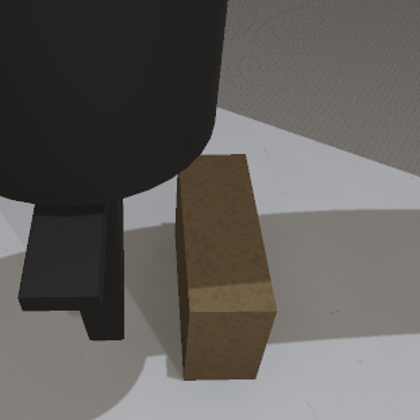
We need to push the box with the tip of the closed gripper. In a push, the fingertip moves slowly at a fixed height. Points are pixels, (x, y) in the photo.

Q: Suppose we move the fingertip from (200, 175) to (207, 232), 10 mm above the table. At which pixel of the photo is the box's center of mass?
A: (215, 263)

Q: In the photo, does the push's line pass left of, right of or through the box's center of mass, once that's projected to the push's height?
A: Through it

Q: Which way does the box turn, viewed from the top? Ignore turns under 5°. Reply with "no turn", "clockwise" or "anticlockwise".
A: no turn
